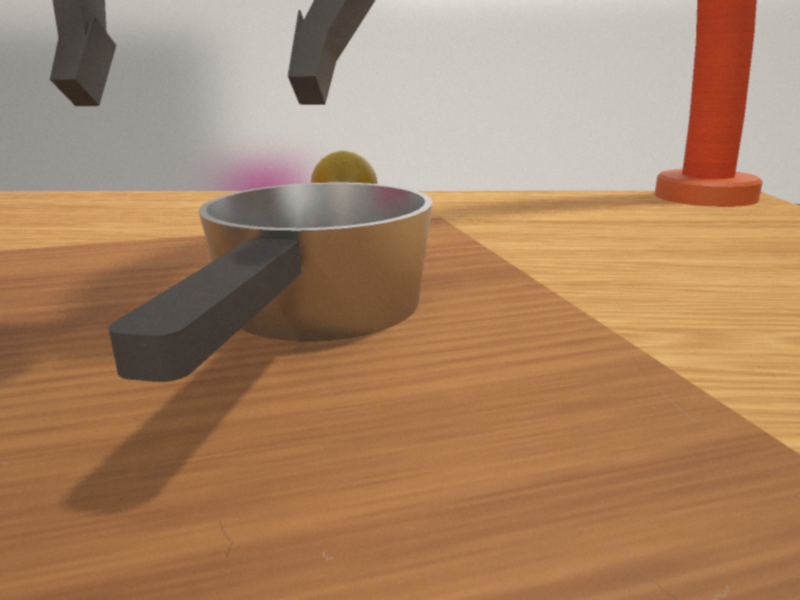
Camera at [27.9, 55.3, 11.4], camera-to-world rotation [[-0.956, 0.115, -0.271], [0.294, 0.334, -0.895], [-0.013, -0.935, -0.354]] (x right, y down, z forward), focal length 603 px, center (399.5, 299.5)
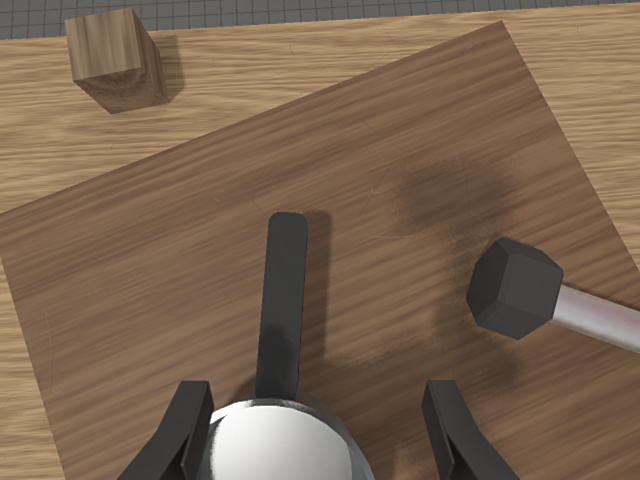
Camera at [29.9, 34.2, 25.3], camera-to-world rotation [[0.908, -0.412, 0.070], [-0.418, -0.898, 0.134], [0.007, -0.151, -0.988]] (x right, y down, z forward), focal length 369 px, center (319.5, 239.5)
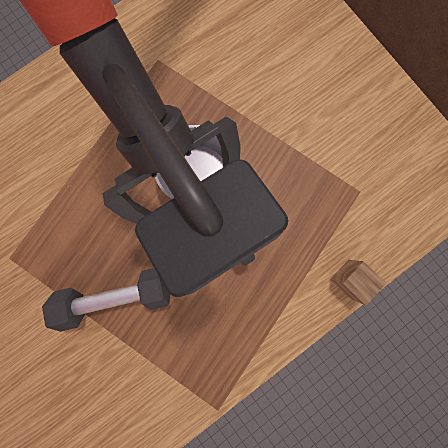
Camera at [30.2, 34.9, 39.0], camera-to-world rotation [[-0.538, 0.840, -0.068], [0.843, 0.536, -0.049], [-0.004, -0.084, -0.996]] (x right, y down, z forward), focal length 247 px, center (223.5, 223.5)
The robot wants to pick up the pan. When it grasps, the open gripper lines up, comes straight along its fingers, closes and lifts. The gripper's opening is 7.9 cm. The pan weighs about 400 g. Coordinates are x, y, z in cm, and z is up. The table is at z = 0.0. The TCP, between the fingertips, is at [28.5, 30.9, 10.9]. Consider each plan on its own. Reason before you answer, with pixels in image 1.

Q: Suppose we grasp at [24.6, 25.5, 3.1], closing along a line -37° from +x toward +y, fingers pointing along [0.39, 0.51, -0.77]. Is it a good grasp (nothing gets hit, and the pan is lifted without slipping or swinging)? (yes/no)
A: Open fingertips: [226, 242] and [363, 255]
Their height above the table: 3.1 cm
Way in: a finger hits the pan at [246, 190].
Answer: no

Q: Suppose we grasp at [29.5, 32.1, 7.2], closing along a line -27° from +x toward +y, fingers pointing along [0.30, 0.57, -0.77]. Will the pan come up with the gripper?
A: Open fingertips: [72, 197] and [272, 202]
Their height above the table: 7.2 cm
Way in: clear.
Between the pads: nothing. They close 2.3 cm short of it.
Answer: No.

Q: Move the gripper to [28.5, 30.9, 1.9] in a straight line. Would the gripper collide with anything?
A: Path of the gripper's tip: [188, 92] to [217, 320]
Height above the table: 10.9 cm to 1.9 cm
After 6.4 cm, a finger hits the pan at [322, 229].
Answer: Yes
